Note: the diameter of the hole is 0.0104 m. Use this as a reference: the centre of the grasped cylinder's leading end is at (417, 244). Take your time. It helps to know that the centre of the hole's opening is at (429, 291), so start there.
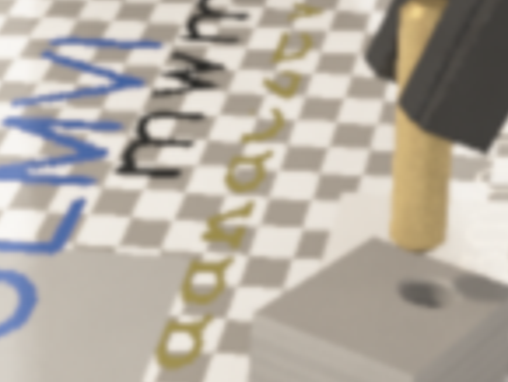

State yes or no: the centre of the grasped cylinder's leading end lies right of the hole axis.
No
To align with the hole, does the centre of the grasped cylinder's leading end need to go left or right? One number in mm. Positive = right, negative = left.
3.0
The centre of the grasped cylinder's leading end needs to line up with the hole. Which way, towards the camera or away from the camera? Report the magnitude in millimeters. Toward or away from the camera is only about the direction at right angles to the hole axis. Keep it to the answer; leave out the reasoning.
Towards, 1.7 mm
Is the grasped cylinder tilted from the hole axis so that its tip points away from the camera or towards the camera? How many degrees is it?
Towards, 0.3 degrees
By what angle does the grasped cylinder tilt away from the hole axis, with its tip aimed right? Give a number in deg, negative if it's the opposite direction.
3.2
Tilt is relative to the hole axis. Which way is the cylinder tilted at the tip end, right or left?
Right
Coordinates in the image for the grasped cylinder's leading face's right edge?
(437, 246)
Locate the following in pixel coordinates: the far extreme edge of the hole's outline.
(430, 278)
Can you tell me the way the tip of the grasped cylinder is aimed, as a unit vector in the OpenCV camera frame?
[-0.06, 0.92, 0.38]
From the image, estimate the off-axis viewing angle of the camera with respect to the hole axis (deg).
62.4 degrees
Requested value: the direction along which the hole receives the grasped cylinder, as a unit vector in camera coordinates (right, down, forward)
[-0.12, 0.92, 0.39]
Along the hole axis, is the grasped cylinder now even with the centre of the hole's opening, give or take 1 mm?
No
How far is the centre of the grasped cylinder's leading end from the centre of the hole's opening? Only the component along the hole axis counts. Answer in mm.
7.9 mm
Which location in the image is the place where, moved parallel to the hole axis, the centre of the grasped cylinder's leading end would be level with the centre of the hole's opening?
(412, 284)
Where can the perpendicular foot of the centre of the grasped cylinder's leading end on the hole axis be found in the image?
(434, 251)
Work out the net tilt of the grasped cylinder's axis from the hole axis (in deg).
3.2 degrees
